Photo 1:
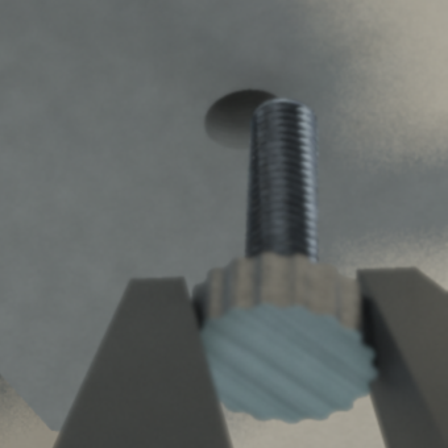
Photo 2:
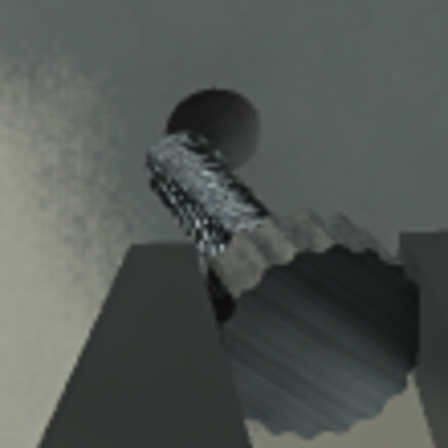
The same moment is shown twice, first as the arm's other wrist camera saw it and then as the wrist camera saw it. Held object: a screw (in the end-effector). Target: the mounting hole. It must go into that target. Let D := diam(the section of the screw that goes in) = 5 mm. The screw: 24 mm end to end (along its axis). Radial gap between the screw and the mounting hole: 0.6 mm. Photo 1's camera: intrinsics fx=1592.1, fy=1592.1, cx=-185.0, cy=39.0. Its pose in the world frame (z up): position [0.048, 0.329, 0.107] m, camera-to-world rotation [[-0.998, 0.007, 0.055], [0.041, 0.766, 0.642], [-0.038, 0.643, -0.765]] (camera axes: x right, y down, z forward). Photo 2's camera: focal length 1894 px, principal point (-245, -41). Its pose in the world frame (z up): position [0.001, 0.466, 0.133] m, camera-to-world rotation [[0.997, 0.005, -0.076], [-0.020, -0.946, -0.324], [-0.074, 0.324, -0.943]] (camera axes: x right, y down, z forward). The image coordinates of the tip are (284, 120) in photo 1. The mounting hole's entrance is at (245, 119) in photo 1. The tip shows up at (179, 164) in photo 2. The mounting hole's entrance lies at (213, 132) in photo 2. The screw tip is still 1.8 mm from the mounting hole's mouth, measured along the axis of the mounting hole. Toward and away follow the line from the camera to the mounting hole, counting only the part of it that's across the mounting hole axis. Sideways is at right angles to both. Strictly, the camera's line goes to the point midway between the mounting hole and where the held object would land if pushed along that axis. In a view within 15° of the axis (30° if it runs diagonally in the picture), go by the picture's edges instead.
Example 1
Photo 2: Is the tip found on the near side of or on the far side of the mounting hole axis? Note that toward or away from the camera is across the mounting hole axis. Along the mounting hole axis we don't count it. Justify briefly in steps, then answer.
Photo 2: tip at (179, 164), mounting hole at (213, 132)
Photo 1: tip at (284, 120), mounting hole at (245, 119)
Let g be the gap along the axis, d the offset away from photo 2's camera, and s the offset to the right in photo 2
s ≈ -2.8 mm
In photo 2 it looks 1.3 mm out along the axis: 0.43 g + 0.9 d + 0.02 s = 1.3
In photo 1 it looks 0.7 mm out along the axis: 0.7 g - 0.72 d + 0.04 s = 0.7
Solving: g = 1.8 mm, d = 0.6 mm
Answer: far side
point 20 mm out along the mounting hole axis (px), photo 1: (295, 320)
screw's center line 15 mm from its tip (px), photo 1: (281, 267)
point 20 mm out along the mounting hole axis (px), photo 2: (267, 276)
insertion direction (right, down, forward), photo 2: [0.07, -0.32, 0.94]
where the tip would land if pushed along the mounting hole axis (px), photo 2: (176, 152)
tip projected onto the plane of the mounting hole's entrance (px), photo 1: (279, 104)
